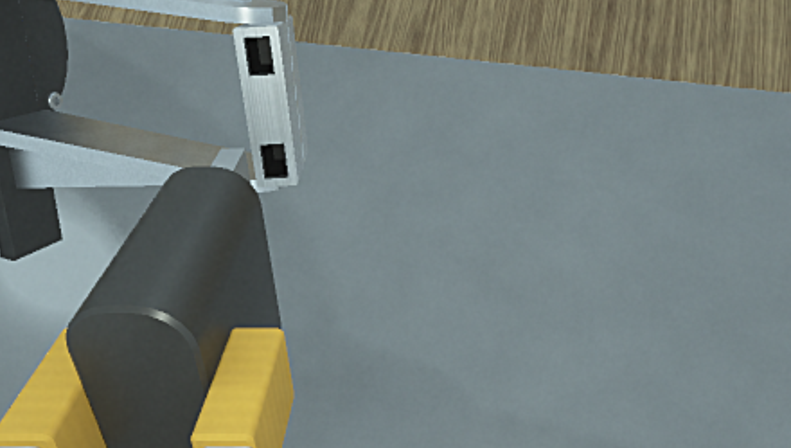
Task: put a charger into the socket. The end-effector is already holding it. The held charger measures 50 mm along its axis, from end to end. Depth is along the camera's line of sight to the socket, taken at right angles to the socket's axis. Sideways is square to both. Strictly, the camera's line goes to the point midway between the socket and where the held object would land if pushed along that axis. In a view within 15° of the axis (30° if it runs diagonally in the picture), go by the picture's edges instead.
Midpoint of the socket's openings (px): (266, 110)
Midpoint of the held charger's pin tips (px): (247, 219)
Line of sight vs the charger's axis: 33°
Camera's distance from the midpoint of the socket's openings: 16.2 cm
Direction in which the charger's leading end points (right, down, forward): [0.00, -0.58, 0.81]
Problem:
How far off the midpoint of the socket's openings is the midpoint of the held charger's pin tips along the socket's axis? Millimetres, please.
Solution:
Unclear from nearly end-on: roughly 24 to 41 mm. A look from the side would settle it.
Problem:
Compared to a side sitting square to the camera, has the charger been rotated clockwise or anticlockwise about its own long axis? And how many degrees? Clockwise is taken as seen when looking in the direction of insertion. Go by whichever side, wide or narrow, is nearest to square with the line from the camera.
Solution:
28° anticlockwise
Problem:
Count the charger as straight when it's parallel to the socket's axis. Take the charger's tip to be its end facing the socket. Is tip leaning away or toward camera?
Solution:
toward
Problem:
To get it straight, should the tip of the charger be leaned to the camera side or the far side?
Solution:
Lean it 12° to the far side.
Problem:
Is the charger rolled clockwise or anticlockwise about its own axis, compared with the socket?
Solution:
Clockwise
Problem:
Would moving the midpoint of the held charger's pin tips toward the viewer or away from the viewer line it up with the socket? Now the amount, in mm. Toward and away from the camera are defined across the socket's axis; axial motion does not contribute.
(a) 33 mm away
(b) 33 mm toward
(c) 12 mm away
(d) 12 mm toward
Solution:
d
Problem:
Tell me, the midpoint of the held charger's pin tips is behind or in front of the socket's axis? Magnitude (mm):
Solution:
12 mm behind
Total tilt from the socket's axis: 12°
